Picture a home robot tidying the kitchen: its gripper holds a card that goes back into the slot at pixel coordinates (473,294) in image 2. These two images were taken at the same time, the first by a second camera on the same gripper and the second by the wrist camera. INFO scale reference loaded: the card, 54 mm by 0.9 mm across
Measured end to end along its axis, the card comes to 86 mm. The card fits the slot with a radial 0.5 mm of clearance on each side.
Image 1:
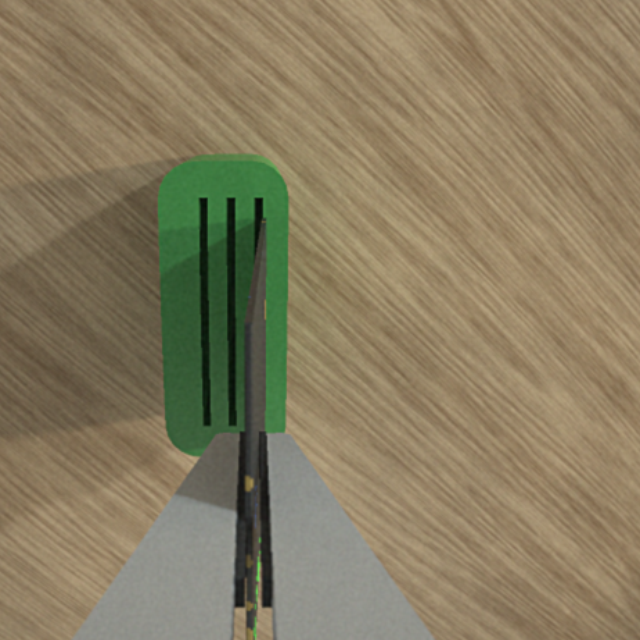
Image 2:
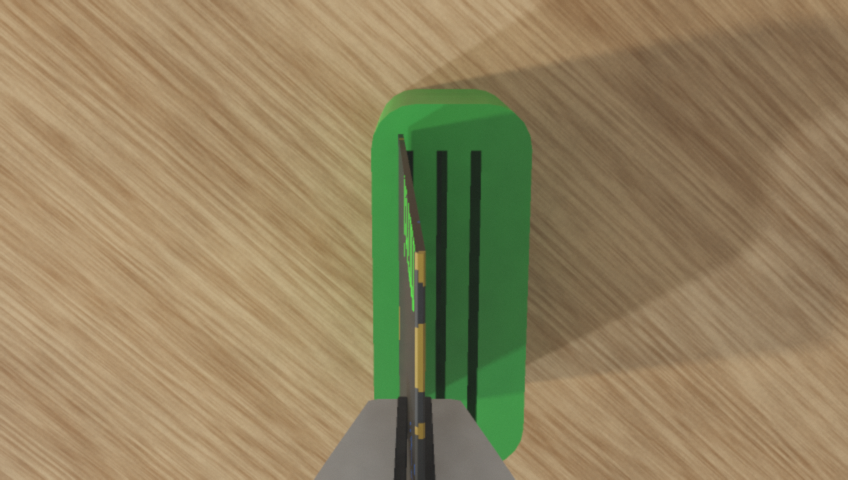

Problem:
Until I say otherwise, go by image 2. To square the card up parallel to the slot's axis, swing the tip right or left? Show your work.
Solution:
Tip at (401, 277)
50 mm back along its center line: (408, 381)
If it were straight, that would be at (395, 382)
The difference has a component of 13.2 px right
At about 7.52 px/mm, that's 13.2 / 7.52 = 1.8 mm
Its rear end leans asin(1.8 / 50) = 2° that way, so its tip points left
So: right
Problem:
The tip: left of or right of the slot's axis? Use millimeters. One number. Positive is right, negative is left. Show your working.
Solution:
Tip at (401, 277), slot at (473, 294)
Gap along the axis ≈ 1.1 mm
Pushed straight in, it lands at (401, 275)
Its miss has a component of 70.6 px left
Scale that way ≈ 5.28 px/mm
Offset = 70.6 / 5.28 = 13.4 mm
So: -13.4
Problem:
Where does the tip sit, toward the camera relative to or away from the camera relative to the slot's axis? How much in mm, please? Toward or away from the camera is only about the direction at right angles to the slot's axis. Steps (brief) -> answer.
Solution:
Image 2: tip at (401, 277), slot at (473, 294)
Image 1: tip at (264, 333), slot at (204, 316)
Let g be the gap along the axis, d the offset away from image 2's camera, and s the offset to the right in image 2
s ≈ -13.4 mm
In image 2 it looks -6.0 mm out along the axis: 0.3 g + 0.94 d + 0.12 s = -6.0
In image 1 it looks 0.5 mm out along the axis: 0.27 g - 0.91 d + 0.32 s = 0.5
Solving: g = 1.0 mm, d = -5.0 mm
So: toward, 5.0 mm
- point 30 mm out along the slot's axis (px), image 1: (194, 358)
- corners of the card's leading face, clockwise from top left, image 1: (262, 223), (266, 223), (265, 435), (261, 435)
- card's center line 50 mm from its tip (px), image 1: (257, 421)
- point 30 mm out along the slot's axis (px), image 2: (486, 351)
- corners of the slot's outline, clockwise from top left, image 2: (470, 152), (481, 152), (476, 426), (466, 426)
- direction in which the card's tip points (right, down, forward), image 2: [-0.04, -0.23, 0.97]
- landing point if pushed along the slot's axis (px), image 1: (264, 332)
